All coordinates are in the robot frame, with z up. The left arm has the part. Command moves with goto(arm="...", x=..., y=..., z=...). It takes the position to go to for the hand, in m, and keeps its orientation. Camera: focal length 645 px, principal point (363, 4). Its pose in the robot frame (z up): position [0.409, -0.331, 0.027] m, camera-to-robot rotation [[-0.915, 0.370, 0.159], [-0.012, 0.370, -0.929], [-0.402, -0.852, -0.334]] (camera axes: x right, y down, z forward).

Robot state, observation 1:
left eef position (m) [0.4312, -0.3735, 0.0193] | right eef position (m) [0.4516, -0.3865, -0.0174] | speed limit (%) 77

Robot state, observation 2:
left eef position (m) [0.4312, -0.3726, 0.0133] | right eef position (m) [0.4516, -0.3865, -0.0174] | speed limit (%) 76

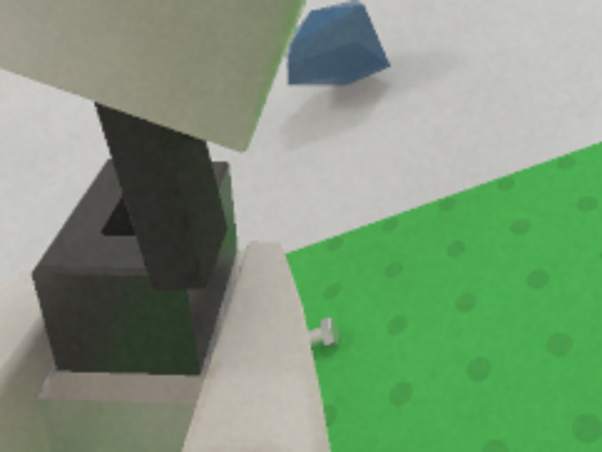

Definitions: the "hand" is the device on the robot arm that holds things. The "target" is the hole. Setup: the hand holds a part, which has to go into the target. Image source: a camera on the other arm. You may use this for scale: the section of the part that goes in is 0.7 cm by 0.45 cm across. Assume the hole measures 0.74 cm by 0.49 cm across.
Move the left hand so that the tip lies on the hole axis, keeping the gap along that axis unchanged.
goto(arm="left", x=0.4373, y=-0.3794, z=0.0160)

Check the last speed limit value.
76%

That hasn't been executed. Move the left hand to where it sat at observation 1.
goto(arm="left", x=0.4312, y=-0.3735, z=0.0193)
